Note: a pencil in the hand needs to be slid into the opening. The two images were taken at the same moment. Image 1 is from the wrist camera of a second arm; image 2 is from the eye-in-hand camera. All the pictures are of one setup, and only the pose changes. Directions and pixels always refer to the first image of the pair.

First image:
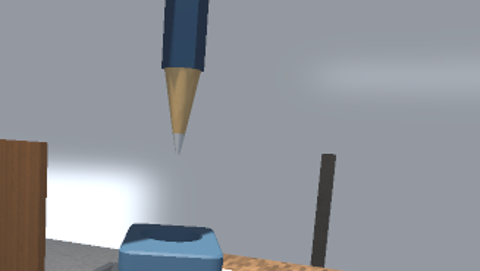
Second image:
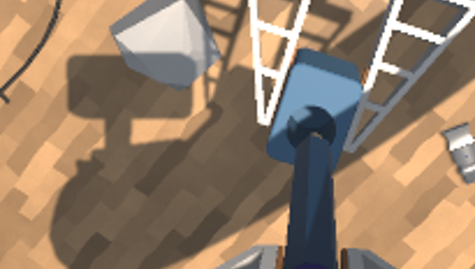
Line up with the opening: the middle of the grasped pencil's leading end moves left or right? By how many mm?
0.3 mm left

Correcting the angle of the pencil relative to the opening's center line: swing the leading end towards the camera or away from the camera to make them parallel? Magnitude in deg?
0°

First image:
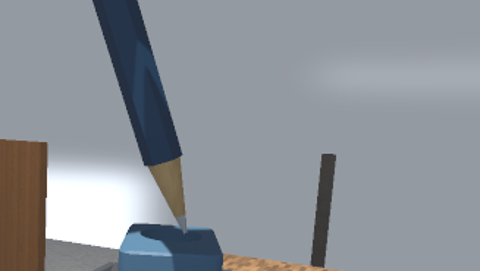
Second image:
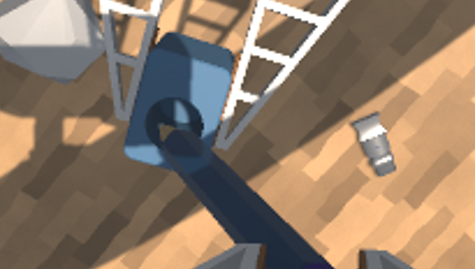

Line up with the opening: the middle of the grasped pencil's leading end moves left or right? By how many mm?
3.8 mm left

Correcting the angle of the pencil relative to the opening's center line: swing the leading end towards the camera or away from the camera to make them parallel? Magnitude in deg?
5° towards

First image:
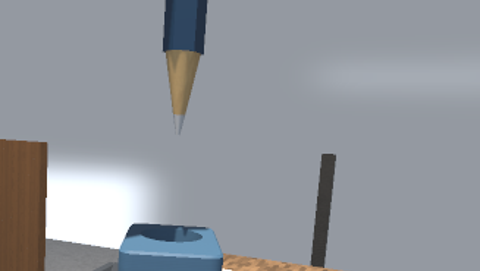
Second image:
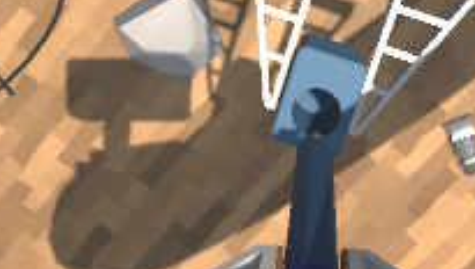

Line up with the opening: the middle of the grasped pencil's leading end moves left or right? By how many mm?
0.0 mm

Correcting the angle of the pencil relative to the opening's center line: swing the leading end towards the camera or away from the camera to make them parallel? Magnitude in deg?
0°
